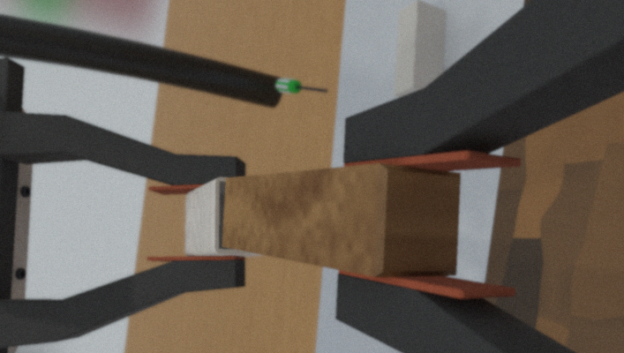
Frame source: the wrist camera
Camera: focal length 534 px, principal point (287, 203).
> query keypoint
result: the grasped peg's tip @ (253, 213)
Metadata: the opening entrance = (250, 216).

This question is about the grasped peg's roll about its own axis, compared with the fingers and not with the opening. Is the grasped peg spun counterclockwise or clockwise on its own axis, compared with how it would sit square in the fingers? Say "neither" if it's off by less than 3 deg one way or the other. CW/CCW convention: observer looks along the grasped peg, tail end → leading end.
neither

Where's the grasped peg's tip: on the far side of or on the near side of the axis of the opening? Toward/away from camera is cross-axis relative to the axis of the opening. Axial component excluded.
near side

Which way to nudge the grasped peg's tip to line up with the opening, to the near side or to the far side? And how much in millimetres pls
3.9 mm to the far side

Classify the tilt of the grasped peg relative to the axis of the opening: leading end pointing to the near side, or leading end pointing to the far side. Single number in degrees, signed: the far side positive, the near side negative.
-1

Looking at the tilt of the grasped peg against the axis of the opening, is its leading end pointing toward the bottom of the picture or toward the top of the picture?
up
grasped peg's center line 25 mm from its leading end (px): (296, 216)
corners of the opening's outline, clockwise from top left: (219, 181), (280, 185), (280, 249), (218, 249)
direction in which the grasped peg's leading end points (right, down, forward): [-0.49, -0.01, 0.87]
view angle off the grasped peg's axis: 25 deg
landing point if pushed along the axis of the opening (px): (239, 217)
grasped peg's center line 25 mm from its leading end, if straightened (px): (292, 203)
